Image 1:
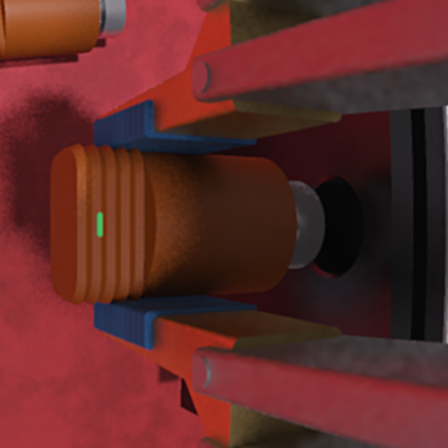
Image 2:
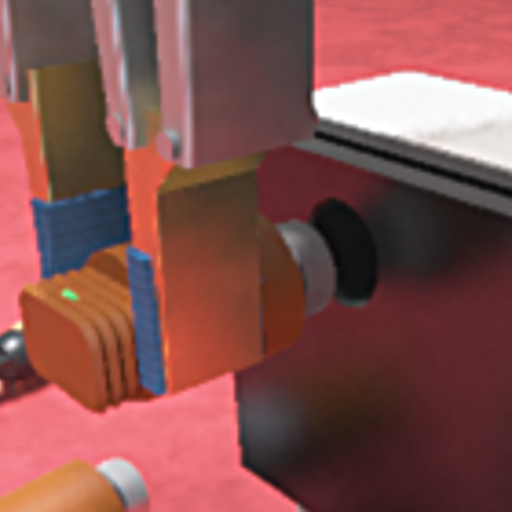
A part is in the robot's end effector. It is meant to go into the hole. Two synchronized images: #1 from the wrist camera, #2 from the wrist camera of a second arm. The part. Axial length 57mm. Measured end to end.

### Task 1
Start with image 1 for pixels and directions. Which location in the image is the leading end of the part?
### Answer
(298, 224)
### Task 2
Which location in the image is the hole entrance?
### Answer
(329, 226)
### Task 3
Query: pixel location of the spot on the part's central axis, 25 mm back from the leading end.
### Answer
(207, 224)
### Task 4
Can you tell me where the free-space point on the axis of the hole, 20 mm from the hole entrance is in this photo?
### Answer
(262, 226)
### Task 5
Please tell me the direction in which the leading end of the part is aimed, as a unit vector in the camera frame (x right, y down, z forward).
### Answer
[0.92, 0.00, 0.38]
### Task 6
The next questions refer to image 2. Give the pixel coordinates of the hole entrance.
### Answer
(341, 253)
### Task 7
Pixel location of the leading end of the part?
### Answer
(307, 265)
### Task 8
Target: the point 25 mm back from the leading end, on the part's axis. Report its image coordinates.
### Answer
(208, 298)
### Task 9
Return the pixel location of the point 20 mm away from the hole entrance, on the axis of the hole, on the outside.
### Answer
(267, 278)
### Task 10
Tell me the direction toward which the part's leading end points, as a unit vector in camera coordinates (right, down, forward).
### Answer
[0.73, -0.26, 0.63]
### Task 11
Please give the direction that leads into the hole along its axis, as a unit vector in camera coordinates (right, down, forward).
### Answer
[0.73, -0.26, 0.63]
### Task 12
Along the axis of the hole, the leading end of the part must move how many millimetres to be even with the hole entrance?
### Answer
9.2 mm
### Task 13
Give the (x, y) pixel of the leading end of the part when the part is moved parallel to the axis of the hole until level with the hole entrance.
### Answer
(340, 254)
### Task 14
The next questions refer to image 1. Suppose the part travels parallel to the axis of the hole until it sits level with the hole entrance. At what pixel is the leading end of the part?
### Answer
(328, 224)
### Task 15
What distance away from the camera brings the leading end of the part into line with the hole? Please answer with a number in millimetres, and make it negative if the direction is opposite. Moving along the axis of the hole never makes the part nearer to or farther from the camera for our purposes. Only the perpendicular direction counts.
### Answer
-0.4
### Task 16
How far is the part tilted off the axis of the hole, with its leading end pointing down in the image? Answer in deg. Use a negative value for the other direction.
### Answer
+0.1
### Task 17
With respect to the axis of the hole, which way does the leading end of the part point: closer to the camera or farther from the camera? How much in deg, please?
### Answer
0.0°
